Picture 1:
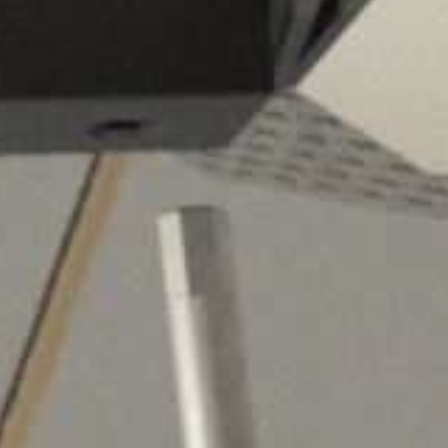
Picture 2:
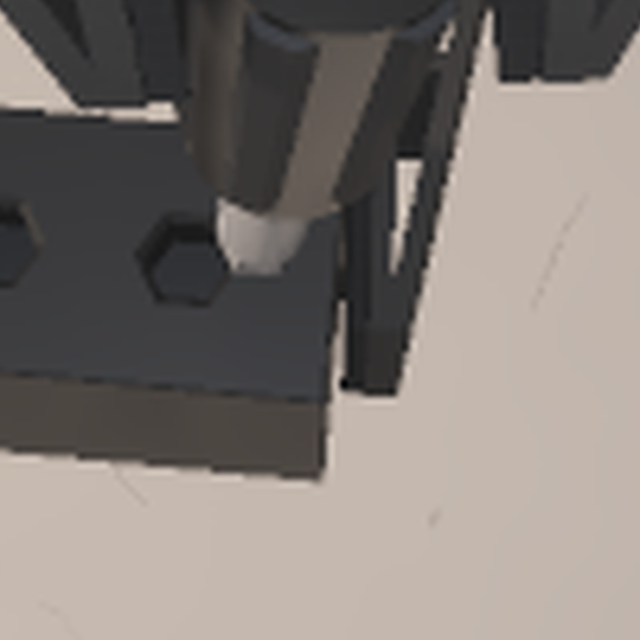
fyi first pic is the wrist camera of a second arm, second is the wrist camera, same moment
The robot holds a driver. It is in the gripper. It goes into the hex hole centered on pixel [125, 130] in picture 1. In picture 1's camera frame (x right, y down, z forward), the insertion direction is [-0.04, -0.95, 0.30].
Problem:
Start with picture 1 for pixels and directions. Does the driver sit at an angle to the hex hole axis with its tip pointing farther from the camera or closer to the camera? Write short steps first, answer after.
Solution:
If it were straight, the driver would be seen about 81° from end-on
It's seen about 85° from end-on
Its back end leans 85 - 81 = 4° farther from the camera, so its tip points closer to the camera
Final answer: closer
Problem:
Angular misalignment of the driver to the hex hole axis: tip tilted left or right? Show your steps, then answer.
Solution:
Tip at (192, 208)
20 mm back along its center line: (213, 385)
If it were straight, that would be at (205, 385)
The difference has a component of 8.6 px right
At about 8.92 px/mm, that's 8.6 / 8.92 = 1.0 mm
Its back end leans asin(1.0 / 20) = 3° that way, so its tip points left
Final answer: left
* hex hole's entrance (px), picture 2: (187, 258)
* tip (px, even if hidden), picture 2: (258, 238)
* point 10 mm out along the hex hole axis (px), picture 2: (182, 236)
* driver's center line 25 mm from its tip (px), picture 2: (268, 199)
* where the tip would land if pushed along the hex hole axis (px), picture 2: (260, 260)
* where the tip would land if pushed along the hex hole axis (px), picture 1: (186, 127)
